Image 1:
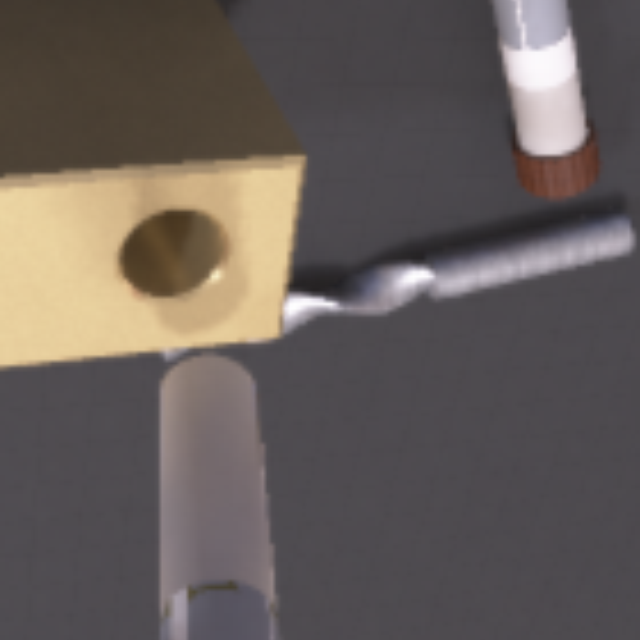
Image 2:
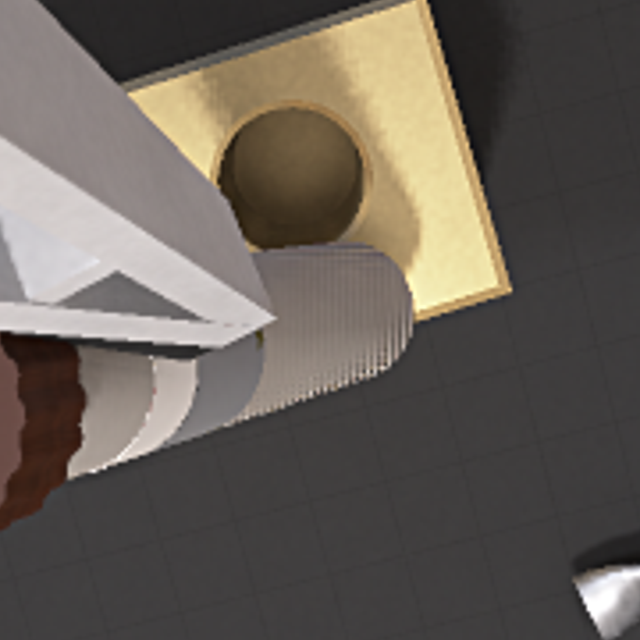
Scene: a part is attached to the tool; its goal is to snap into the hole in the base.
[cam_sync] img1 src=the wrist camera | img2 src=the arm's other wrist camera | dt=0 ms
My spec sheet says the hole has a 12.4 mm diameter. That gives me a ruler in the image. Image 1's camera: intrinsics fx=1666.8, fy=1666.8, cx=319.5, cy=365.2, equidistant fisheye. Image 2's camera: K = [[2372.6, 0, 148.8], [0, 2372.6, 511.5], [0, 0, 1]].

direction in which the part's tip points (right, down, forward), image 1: [-0.08, -0.53, 0.85]
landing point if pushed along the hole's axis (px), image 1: (181, 327)
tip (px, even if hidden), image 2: (349, 311)
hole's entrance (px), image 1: (173, 257)
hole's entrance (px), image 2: (291, 182)
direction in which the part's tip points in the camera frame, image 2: [0.34, -0.14, 0.93]
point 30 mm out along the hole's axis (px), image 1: (246, 426)
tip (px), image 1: (208, 392)
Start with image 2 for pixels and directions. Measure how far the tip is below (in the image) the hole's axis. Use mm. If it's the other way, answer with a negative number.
9.4
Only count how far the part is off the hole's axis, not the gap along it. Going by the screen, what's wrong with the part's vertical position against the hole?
It's low
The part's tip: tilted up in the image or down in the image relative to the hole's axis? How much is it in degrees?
down, 2 degrees
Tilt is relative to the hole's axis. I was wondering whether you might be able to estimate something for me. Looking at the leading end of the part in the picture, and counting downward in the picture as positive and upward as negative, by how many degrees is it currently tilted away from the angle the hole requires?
+2°
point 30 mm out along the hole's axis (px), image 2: (286, 205)
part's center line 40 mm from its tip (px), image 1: (218, 622)
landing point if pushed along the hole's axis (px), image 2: (347, 295)
